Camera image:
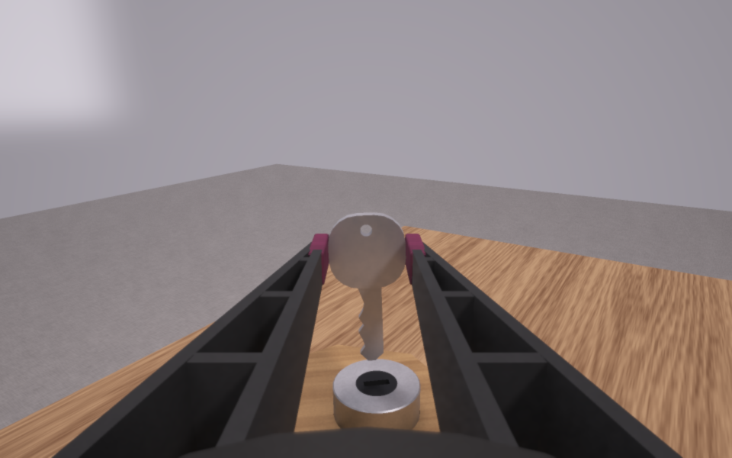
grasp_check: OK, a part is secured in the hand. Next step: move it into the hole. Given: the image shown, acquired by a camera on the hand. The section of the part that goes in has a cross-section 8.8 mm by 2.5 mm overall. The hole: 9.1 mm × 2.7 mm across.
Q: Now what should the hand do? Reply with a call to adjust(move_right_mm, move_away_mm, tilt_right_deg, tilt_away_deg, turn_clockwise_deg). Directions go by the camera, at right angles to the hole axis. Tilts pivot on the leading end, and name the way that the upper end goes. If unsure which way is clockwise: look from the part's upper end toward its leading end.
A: adjust(1.6, -6.4, 2, -1, -8)
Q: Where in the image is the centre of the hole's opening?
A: (376, 382)
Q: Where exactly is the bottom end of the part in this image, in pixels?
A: (371, 358)
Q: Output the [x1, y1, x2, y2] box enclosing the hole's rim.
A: [363, 379, 389, 386]
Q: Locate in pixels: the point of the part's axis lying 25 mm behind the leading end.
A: (369, 295)
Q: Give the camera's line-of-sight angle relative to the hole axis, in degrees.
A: 54
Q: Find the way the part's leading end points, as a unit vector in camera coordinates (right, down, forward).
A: [0.04, 0.96, 0.29]
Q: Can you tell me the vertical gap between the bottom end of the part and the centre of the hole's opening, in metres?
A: 0.006
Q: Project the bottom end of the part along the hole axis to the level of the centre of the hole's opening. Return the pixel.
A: (371, 372)
